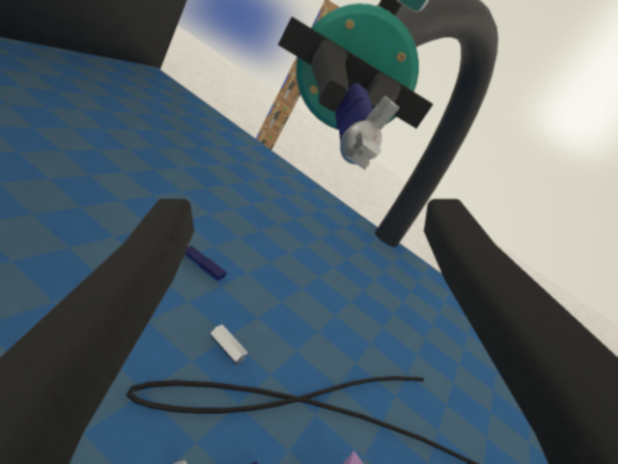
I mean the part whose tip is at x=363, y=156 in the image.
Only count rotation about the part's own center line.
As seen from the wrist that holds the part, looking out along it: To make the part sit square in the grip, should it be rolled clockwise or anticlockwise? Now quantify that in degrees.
clockwise, 8 degrees
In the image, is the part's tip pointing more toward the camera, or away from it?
toward
